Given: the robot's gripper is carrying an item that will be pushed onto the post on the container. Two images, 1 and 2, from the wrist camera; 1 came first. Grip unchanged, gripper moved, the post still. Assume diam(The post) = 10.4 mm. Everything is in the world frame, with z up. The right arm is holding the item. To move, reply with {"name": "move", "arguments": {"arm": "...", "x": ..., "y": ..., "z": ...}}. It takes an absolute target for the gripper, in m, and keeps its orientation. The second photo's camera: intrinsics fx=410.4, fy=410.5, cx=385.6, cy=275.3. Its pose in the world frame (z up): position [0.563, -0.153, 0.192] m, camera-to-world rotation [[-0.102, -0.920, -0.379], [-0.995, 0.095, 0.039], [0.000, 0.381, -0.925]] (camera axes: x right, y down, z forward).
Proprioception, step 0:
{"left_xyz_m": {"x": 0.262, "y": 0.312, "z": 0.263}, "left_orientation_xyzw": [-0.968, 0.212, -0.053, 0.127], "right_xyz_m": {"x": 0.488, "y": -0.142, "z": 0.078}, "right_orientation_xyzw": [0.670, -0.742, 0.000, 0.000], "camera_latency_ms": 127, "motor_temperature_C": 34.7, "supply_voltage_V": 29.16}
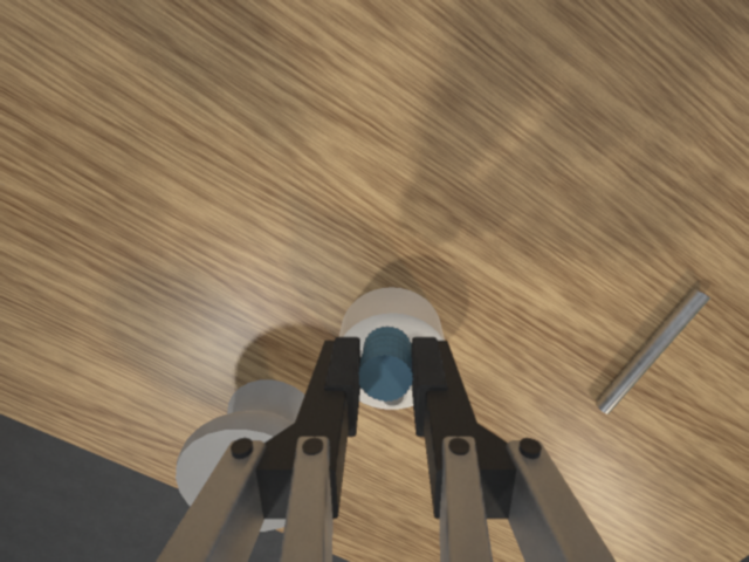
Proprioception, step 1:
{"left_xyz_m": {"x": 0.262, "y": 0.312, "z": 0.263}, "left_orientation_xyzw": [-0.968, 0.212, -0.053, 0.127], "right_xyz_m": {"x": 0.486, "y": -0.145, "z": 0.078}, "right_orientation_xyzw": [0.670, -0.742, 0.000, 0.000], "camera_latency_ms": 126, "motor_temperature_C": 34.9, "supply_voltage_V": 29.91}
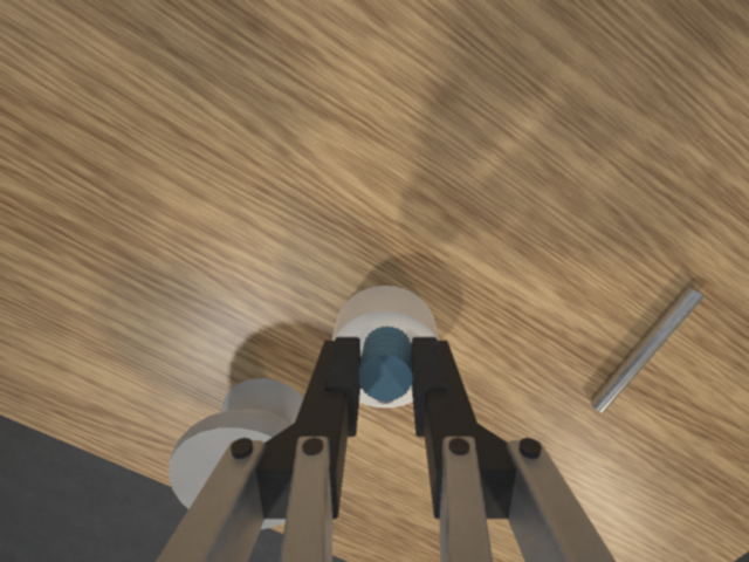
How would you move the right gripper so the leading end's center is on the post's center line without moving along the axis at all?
{"name": "move", "arguments": {"arm": "right", "x": 0.465, "y": -0.142, "z": 0.078}}
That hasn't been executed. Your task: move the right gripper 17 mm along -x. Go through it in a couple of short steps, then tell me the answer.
Now at {"x": 0.486, "y": -0.145, "z": 0.078}
Move by {"x": -0.017, "y": 0.000, "z": 0.000}
x: 0.486 - 0.017 = 0.469
y: -0.145 + 0.000 = -0.145
z: 0.078 + 0.000 = 0.078
Answer: {"name": "move", "arguments": {"arm": "right", "x": 0.469, "y": -0.145, "z": 0.078}}
